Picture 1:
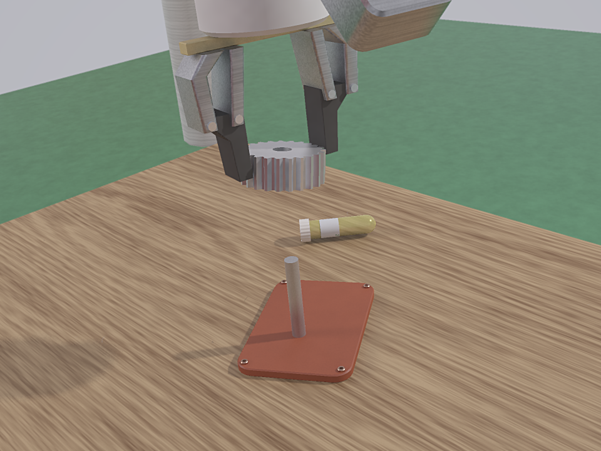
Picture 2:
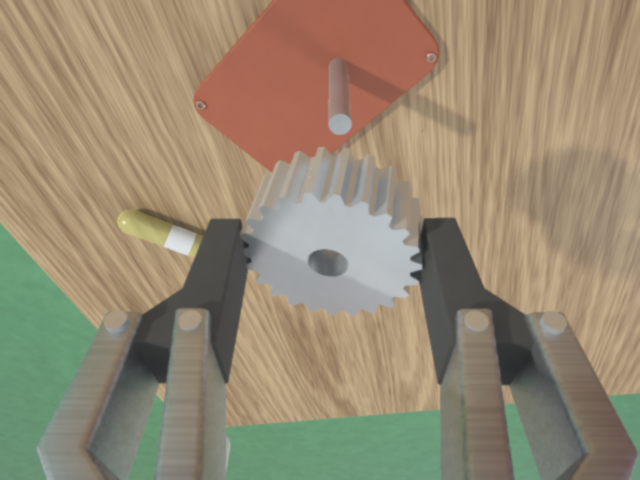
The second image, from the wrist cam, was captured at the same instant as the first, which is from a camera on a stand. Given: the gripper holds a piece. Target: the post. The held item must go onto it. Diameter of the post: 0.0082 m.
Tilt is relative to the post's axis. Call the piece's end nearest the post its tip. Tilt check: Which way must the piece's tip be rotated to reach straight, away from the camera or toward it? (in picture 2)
The tip must be rotated 4° away from the camera.
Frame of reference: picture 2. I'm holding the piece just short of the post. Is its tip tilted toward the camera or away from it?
Toward the camera.
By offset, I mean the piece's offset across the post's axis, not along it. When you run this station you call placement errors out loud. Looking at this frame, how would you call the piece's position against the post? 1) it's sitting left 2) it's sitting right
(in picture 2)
1
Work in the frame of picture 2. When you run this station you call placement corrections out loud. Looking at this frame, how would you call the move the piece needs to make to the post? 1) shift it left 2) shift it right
2
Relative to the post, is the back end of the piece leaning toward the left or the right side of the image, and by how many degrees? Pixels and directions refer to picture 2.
Toward the left side, 9 degrees
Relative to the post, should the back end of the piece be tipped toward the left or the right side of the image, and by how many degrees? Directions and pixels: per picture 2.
Toward the right side, 9 degrees
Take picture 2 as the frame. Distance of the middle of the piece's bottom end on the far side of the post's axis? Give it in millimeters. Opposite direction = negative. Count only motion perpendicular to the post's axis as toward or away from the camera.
2.7
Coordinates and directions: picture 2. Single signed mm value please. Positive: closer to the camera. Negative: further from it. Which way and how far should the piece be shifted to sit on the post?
2.7
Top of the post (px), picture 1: (291, 259)
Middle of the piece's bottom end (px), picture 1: (282, 180)
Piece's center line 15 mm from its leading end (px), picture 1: (282, 154)
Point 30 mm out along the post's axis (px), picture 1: (286, 212)
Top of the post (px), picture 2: (340, 124)
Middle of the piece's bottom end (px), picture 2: (337, 216)
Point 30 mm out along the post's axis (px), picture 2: (341, 172)
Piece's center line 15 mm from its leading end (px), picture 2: (329, 255)
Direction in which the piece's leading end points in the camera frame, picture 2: [0.17, -0.72, 0.67]
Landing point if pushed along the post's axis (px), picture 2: (336, 131)
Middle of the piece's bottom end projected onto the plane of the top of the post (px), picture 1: (290, 257)
